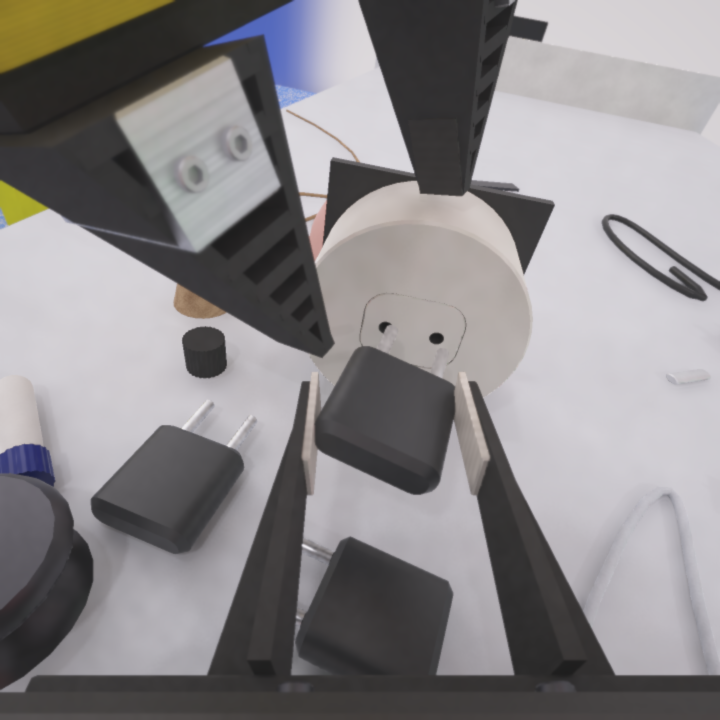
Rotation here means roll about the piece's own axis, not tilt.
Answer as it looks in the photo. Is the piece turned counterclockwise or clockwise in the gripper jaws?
clockwise
